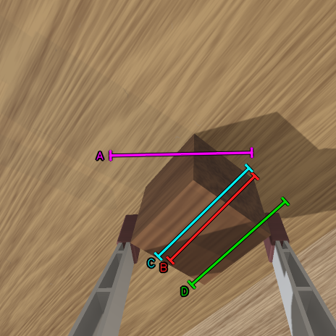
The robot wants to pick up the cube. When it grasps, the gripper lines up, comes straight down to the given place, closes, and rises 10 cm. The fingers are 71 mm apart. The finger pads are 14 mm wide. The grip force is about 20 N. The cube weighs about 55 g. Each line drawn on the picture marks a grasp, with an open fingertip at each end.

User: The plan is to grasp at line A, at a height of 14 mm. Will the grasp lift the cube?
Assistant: No
